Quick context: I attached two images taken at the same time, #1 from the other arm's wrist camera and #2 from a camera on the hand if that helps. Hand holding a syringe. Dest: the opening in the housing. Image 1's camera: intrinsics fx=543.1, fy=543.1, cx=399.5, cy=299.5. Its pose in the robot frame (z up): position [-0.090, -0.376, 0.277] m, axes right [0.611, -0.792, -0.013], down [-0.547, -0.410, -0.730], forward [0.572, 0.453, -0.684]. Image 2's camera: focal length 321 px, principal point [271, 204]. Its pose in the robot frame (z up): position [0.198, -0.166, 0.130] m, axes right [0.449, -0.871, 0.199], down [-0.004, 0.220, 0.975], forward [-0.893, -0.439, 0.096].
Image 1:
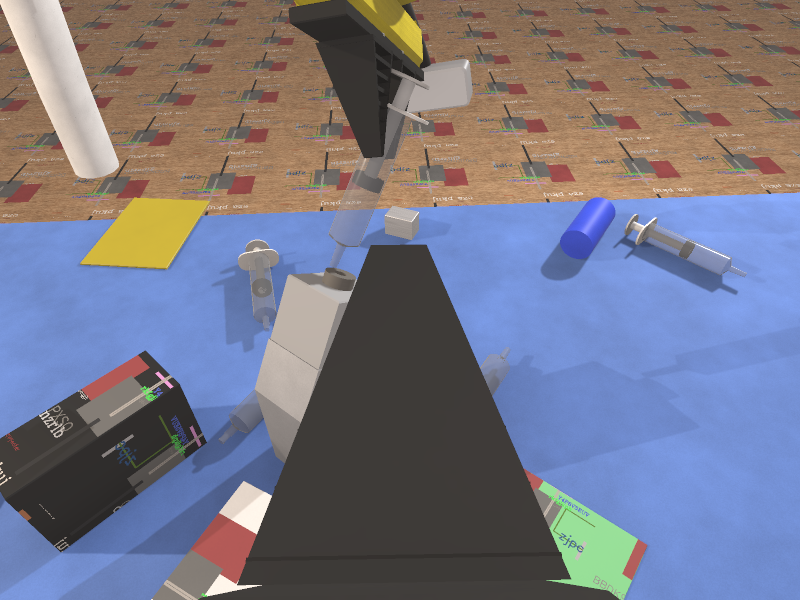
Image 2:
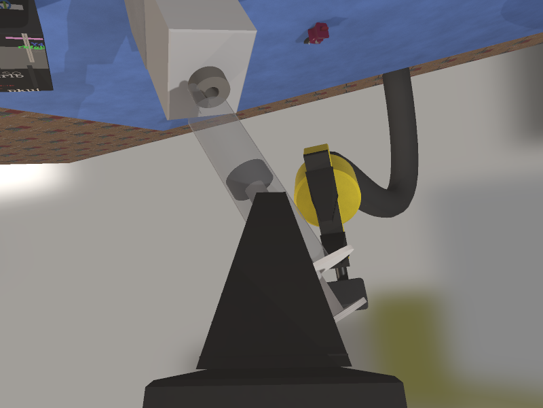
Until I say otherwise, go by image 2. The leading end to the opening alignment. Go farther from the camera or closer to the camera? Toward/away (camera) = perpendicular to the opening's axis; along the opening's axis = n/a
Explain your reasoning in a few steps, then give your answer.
Image 2: leading end at [192, 87], opening at [211, 93]
Image 1: leading end at [333, 265], opening at [340, 273]
Let g be the gap along the axis, d the offset away from image 2's camera, and s the offset to the right in image 2
s ≈ -6.5 mm
In image 2 it looks -5.3 mm out along the axis: 0.71 g + 0.7 d + 0.02 s = -5.3
In image 1 it looks 2.6 mm out along the axis: 0.96 g - 0.26 d - 0.04 s = 2.6
Solving: g = 0.3 mm, d = -7.7 mm
Answer: farther

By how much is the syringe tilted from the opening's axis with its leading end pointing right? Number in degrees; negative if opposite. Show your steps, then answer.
Leading end at [192, 87]
50 mm back along its center line: [250, 181]
If it were straight, that would be at [236, 185]
The difference has a component of 14.4 px right
At about 2.85 px/mm, that's 14.4 / 2.85 = 5.1 mm
Its back end leans asin(5.1 / 50) = 6° that way, so its leading end points left
Answer: -6

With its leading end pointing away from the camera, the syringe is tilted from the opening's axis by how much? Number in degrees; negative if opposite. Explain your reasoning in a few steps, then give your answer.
If it were straight, the syringe would be seen about 43° from end-on
It's seen about 46° from end-on
Its back end leans 46 - 43 = 3° farther from the camera, so its leading end points closer to the camera
Answer: -3

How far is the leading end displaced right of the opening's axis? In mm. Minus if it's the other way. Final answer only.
-6.5
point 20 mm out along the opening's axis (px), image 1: [351, 237]
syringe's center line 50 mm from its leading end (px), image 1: [368, 180]
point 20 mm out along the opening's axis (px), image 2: [228, 127]
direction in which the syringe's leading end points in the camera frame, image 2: [-0.50, -0.79, 0.35]
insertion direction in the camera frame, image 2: [-0.41, -0.82, 0.39]
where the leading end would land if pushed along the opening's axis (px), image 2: [191, 86]
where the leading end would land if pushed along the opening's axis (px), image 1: [332, 266]

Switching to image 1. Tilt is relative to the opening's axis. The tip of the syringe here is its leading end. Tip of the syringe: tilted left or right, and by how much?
Left by 5°

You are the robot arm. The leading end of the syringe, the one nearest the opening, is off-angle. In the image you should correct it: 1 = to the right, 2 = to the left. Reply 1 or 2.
1

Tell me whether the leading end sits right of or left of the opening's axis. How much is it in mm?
left, 5.1 mm

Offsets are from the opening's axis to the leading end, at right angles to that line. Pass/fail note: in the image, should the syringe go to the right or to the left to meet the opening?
To the right
